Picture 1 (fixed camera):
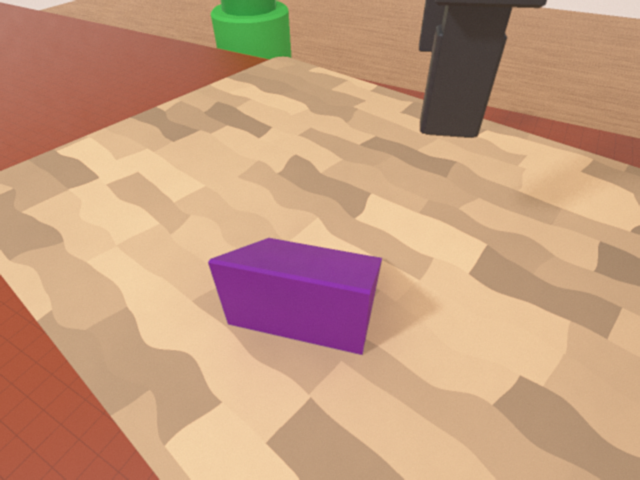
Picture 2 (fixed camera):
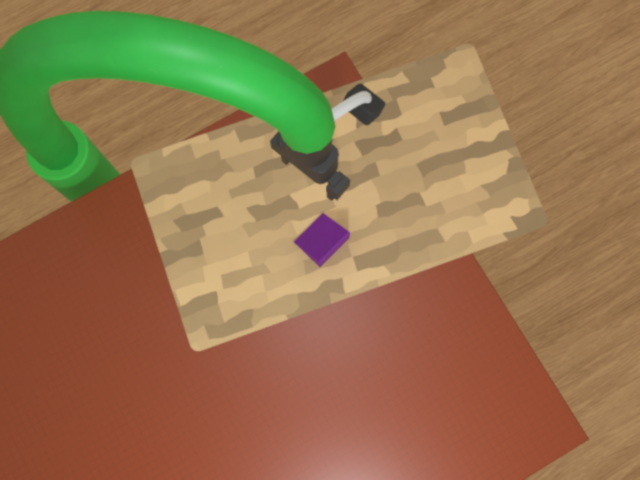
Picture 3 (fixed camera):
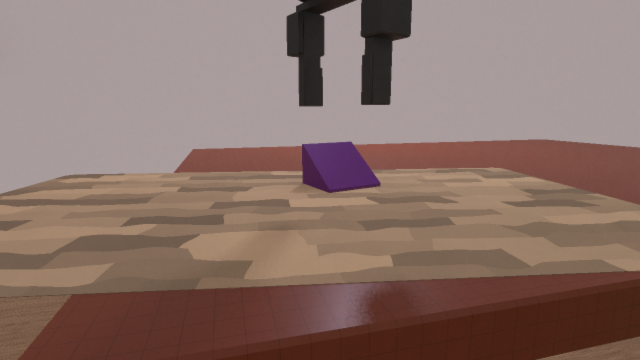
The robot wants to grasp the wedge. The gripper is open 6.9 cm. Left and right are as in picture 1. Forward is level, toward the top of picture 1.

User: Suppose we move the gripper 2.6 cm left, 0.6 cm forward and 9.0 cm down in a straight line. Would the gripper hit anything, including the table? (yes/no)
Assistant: yes
